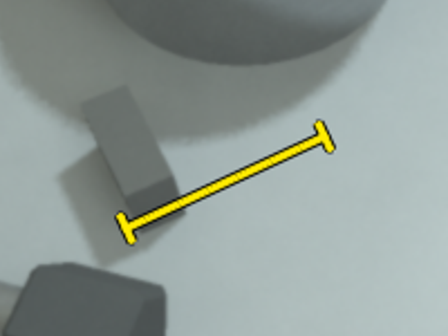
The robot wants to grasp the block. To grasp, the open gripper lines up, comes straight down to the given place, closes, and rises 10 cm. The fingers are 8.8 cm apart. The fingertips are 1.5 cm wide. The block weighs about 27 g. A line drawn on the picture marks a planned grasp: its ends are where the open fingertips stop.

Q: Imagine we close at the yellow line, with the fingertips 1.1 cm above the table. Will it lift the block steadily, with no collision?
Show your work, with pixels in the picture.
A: Open fingertips: (126, 228) and (324, 136)
Way in: clear.
The fingers overlap it by 1.9 cm from their tips.
They meet a corner or a slope.
That's too steep for friction to hold.
Answer: No.
